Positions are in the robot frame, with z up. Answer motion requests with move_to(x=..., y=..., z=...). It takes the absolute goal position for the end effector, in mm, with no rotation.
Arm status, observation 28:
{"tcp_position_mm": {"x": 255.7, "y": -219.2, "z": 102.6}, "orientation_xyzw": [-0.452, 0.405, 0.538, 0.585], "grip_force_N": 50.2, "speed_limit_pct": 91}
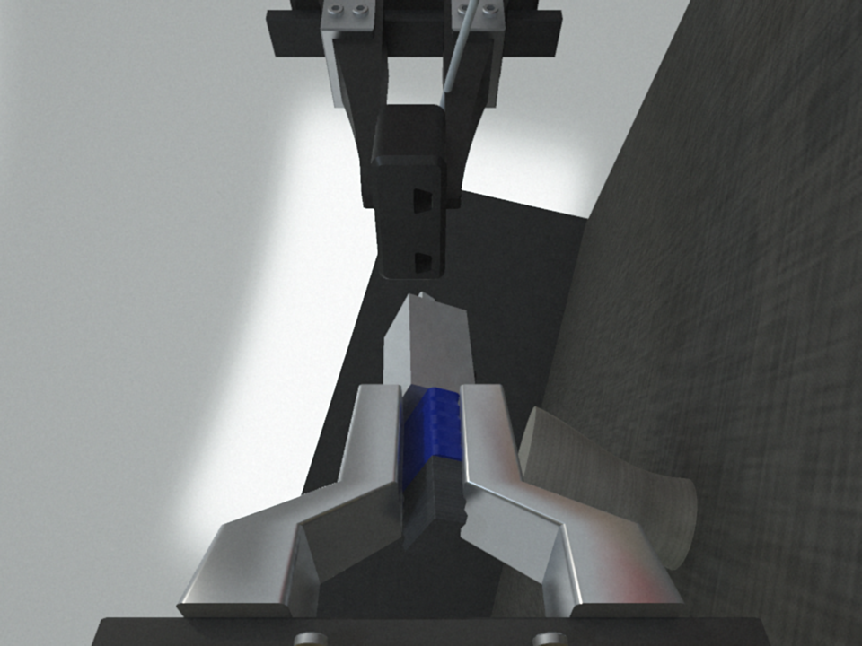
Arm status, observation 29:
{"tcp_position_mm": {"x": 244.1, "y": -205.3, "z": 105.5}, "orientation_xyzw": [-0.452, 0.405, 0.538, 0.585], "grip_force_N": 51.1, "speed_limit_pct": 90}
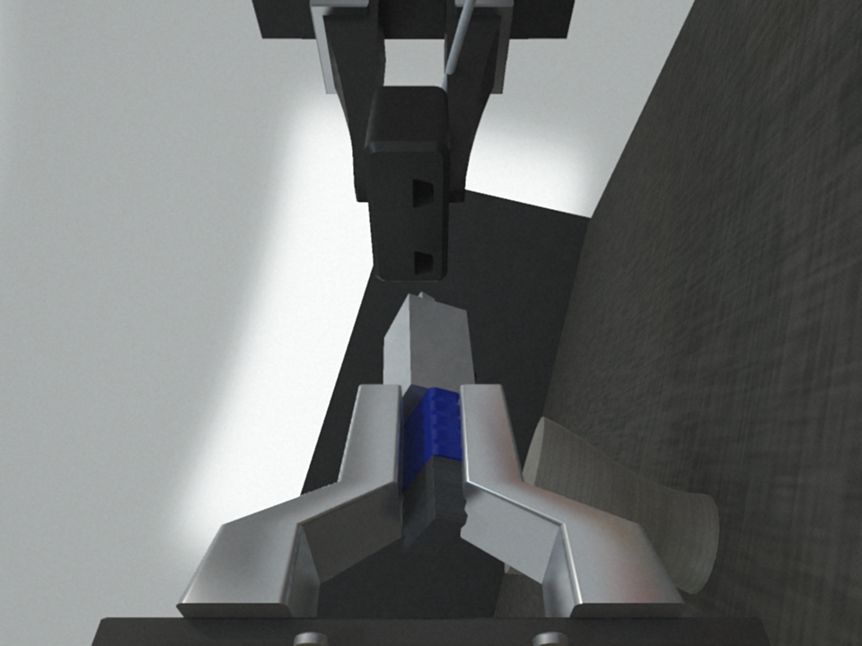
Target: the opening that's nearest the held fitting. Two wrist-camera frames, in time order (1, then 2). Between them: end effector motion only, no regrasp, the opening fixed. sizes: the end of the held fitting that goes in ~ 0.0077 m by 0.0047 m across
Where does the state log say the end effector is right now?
{"x": 244.1, "y": -205.3, "z": 105.5}
